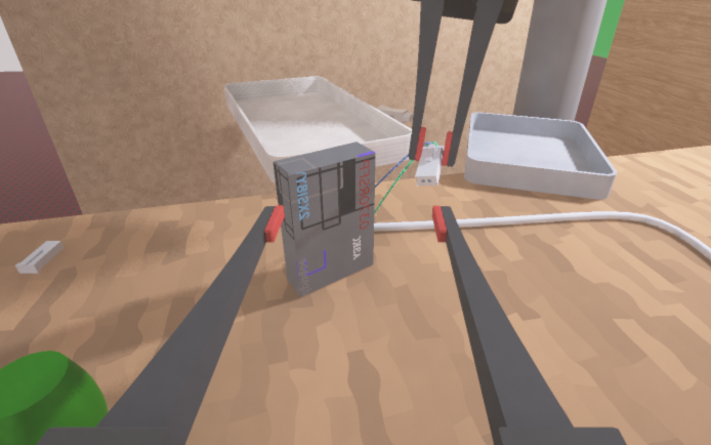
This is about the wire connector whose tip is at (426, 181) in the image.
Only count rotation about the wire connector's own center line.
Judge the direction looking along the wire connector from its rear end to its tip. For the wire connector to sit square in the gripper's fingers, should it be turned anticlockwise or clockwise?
Anticlockwise

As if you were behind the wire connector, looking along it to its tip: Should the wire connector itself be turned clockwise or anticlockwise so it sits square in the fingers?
Anticlockwise

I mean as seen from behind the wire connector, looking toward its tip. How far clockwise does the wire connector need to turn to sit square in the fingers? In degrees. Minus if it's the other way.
-17

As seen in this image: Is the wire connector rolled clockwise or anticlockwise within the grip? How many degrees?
17° anticlockwise
